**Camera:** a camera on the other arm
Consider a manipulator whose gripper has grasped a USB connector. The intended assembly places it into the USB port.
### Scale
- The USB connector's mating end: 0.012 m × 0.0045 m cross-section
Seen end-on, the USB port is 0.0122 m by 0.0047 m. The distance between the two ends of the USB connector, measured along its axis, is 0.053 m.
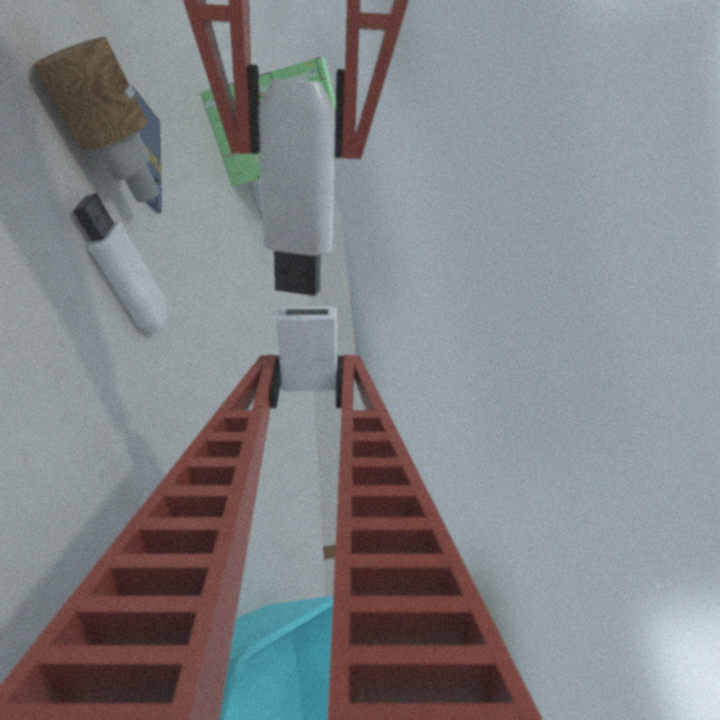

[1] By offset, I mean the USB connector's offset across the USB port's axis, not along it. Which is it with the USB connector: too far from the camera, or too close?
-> Too close to the camera, 1.5 mm.
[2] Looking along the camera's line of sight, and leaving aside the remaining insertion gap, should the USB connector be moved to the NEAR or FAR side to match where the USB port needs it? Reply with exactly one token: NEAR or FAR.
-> FAR
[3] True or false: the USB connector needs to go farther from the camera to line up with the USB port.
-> True
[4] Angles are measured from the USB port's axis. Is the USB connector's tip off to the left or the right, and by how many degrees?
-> The left, 3°
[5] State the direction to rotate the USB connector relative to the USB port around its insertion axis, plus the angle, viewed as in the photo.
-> counterclockwise, 15°
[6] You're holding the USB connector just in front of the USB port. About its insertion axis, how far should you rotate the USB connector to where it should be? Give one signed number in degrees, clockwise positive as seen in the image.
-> -15°
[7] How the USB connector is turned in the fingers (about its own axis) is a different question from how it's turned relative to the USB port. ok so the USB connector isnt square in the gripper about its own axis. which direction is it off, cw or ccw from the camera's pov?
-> cw
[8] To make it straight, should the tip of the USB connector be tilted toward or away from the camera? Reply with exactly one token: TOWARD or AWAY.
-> TOWARD
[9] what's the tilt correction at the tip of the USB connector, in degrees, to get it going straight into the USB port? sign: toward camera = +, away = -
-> +2°
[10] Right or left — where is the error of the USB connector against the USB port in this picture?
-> Left
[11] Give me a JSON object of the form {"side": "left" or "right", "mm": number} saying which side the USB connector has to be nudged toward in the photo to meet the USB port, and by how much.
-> {"side": "right", "mm": 2.4}
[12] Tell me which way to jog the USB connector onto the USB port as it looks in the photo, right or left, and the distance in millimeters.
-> Right, 2.4 millimeters
